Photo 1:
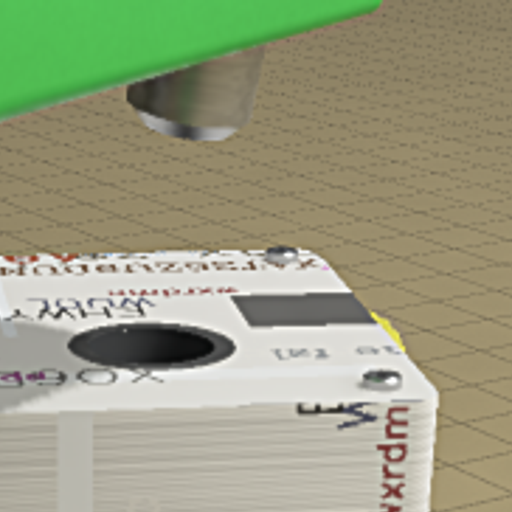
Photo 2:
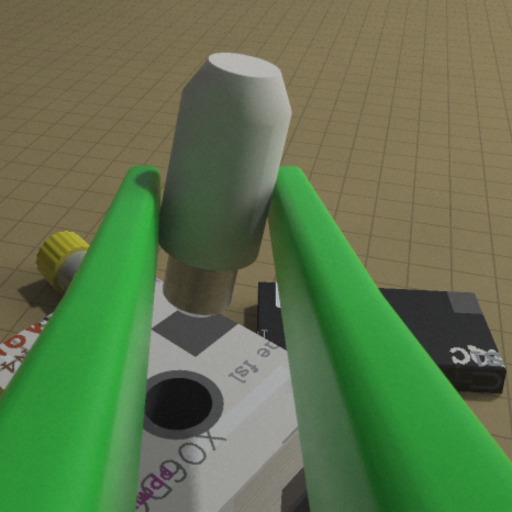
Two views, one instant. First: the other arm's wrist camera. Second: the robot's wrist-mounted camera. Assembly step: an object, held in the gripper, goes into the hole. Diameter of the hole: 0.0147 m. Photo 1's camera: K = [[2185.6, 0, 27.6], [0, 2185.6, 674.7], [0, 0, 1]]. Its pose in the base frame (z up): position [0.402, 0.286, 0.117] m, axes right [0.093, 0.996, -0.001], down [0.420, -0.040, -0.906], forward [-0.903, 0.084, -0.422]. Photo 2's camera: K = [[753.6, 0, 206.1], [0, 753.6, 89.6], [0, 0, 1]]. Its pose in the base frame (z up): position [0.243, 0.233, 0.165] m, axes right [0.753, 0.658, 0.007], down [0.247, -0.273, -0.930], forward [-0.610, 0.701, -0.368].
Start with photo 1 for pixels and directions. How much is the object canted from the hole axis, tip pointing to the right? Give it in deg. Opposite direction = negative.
-9
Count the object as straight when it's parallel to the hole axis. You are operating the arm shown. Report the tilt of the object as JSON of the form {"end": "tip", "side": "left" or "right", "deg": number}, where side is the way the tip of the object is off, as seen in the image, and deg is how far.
{"end": "tip", "side": "left", "deg": 9}
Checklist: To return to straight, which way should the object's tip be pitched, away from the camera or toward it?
The tip should be pitched 4° toward the camera.
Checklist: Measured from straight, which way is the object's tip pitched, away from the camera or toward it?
The tip is pitched 4° away from the camera.
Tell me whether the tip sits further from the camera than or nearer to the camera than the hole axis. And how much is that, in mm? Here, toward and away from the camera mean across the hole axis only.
nearer, 2 mm
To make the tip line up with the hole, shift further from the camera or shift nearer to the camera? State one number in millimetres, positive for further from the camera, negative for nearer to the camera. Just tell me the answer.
2
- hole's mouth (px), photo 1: (151, 346)
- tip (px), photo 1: (184, 126)
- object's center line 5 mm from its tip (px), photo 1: (193, 82)
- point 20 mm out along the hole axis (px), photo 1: (155, 173)
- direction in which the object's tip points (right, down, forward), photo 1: [-0.16, 0.86, 0.49]
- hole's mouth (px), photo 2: (177, 403)
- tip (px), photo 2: (194, 302)
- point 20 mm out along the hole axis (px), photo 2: (177, 326)
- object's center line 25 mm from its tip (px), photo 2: (218, 191)
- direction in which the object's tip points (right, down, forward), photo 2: [-0.18, 0.93, 0.32]
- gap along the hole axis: 26 mm
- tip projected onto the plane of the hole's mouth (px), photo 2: (194, 401)
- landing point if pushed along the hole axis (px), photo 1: (178, 351)
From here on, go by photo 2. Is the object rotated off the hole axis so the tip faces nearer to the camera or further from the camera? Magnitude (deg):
nearer, 2°
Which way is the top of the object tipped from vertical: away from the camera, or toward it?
away
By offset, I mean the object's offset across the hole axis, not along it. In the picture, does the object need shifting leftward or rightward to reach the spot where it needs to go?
It needs shifting leftward.
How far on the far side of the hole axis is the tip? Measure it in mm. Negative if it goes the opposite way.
0
